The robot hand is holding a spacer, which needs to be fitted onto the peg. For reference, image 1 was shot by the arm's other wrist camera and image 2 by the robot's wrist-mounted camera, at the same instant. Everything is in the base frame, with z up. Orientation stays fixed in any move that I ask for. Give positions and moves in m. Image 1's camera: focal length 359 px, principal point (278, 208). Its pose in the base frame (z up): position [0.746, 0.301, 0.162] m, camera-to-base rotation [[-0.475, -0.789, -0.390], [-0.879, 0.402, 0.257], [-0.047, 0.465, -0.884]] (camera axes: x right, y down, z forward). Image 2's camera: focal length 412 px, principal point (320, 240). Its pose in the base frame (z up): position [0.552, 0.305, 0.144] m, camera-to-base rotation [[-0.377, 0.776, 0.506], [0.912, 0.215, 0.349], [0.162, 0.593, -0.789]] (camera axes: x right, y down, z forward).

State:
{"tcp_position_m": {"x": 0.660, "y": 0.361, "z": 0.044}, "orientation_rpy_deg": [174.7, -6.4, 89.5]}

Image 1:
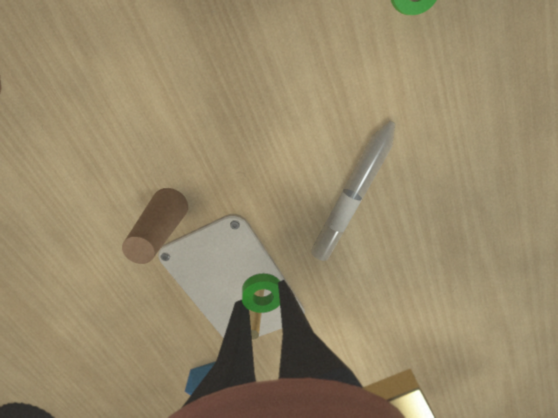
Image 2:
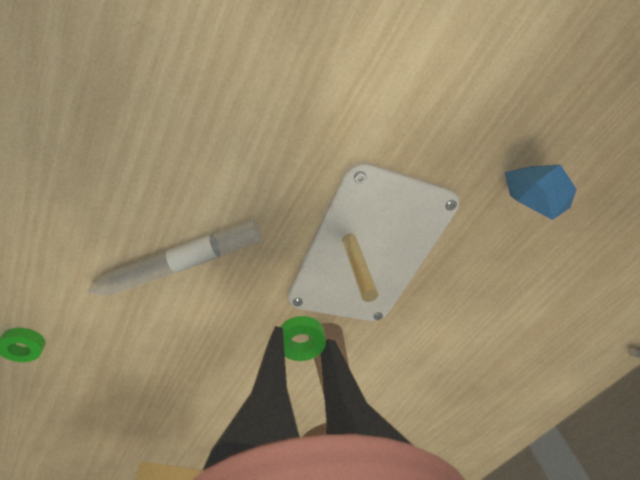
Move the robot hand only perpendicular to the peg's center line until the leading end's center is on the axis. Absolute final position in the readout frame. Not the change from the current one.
{"x": 0.637, "y": 0.380, "z": 0.044}

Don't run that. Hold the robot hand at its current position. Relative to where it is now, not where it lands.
{"x": 0.000, "y": 0.000, "z": 0.000}

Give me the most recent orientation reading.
[174.7, -6.4, 89.5]
